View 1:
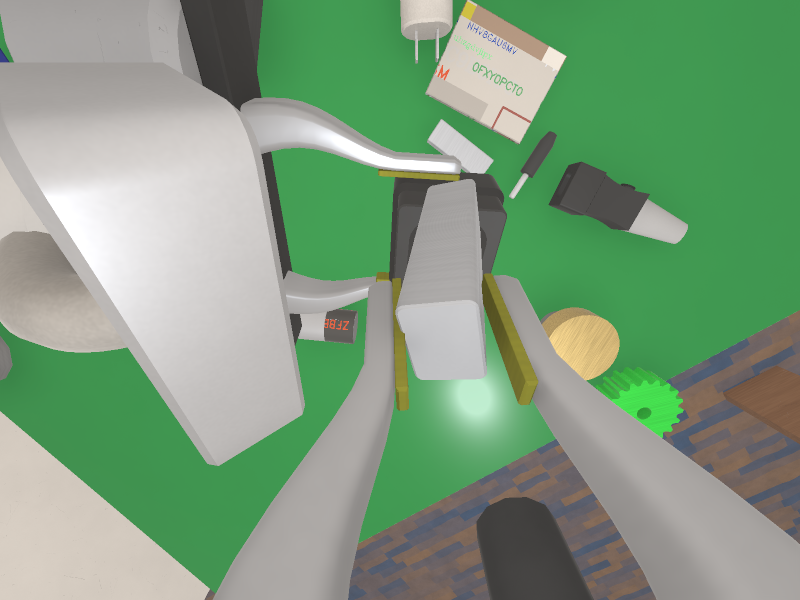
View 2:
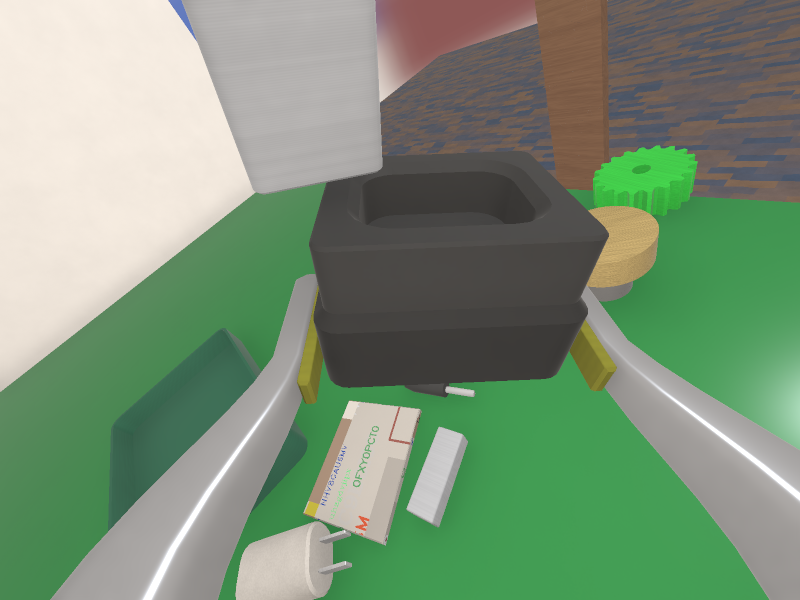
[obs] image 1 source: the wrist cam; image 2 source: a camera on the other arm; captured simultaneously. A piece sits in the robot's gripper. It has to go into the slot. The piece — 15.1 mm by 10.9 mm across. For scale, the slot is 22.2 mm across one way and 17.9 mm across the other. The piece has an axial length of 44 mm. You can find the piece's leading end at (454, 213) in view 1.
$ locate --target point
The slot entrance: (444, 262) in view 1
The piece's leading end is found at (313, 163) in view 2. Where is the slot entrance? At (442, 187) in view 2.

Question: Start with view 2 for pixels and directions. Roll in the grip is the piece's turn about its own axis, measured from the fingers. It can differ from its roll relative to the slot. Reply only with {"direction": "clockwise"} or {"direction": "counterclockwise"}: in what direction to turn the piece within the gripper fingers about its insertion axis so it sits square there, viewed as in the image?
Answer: {"direction": "clockwise"}
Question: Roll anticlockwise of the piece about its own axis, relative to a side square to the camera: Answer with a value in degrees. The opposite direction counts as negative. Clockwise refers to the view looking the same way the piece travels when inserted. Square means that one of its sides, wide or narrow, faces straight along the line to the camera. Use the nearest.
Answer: 5.3
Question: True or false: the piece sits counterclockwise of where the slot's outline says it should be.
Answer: True.
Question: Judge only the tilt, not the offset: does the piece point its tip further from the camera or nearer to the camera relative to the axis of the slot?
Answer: Further
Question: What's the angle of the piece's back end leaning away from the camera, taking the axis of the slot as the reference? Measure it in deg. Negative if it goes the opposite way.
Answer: -8.1
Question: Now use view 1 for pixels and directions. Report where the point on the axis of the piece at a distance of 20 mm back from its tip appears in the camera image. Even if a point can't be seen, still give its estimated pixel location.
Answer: (450, 256)
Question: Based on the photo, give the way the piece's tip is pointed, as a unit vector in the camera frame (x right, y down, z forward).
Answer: [0.17, -0.64, 0.75]
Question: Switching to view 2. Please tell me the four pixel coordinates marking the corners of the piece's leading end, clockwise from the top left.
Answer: (247, 154), (360, 135), (385, 172), (254, 198)
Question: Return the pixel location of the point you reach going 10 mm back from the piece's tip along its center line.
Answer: (293, 66)
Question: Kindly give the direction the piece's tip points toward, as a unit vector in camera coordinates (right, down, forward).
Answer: [0.02, 0.64, 0.77]
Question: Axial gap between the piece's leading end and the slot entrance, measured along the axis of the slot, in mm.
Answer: 3.9 mm
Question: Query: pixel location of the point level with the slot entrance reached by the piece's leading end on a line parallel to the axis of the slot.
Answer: (319, 193)
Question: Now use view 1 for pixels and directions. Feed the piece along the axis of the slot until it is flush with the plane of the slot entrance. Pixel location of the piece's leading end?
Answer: (453, 206)
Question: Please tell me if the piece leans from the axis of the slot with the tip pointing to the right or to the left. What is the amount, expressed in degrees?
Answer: 7.7° right
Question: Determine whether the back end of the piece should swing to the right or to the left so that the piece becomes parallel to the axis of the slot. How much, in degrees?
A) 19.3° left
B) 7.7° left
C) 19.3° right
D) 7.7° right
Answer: D
